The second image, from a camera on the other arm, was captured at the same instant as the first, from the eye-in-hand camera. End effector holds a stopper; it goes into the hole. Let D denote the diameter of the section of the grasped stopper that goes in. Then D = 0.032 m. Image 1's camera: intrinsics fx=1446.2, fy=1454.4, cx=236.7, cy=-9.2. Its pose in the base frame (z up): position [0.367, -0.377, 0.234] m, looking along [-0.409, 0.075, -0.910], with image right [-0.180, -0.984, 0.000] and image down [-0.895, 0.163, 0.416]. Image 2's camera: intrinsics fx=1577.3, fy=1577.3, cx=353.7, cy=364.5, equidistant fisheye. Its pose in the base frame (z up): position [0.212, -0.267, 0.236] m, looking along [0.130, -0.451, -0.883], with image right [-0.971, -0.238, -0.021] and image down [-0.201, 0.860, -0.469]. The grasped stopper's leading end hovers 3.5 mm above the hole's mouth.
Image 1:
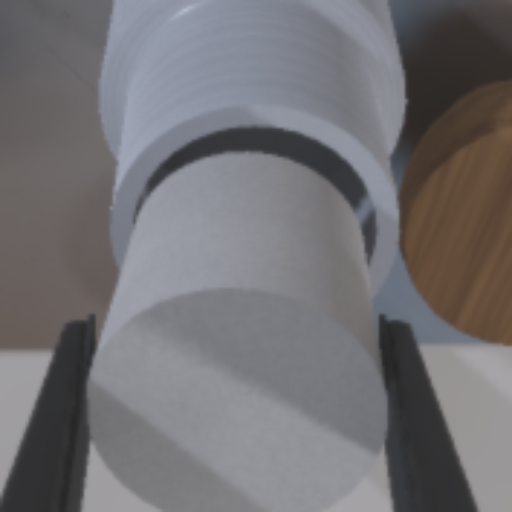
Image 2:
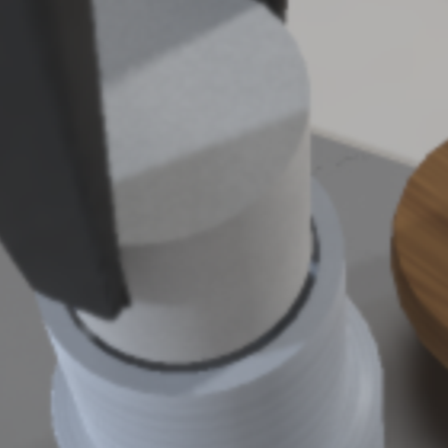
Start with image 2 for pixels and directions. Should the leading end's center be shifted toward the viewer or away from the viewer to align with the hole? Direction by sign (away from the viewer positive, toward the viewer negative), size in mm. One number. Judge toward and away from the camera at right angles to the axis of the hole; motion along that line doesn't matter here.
1.2
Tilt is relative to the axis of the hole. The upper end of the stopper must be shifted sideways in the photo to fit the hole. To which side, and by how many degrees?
Right, 2°
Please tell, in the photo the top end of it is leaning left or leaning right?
left
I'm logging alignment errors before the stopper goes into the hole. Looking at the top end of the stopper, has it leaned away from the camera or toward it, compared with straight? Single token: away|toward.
toward
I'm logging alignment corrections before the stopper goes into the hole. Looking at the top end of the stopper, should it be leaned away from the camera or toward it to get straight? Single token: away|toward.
away
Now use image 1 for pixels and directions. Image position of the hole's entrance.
(254, 232)
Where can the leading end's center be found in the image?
(247, 252)
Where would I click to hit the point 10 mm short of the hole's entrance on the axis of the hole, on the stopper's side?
(255, 277)
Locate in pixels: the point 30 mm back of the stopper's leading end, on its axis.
(236, 409)
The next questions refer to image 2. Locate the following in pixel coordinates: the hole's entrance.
(187, 256)
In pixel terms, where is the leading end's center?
(185, 248)
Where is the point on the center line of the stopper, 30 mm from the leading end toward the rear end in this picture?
(147, 106)
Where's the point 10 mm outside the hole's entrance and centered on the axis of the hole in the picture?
(177, 210)
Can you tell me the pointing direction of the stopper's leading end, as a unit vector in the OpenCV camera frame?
[0.04, 0.43, 0.90]
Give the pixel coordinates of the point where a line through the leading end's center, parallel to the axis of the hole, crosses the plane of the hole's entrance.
(188, 264)
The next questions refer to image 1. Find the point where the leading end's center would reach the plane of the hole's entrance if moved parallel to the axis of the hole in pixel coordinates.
(247, 237)
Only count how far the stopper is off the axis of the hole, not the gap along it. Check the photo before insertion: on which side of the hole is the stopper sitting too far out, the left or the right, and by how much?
The left, 1.0 mm
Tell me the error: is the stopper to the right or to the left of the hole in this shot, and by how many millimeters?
To the left, 1.0 millimeters
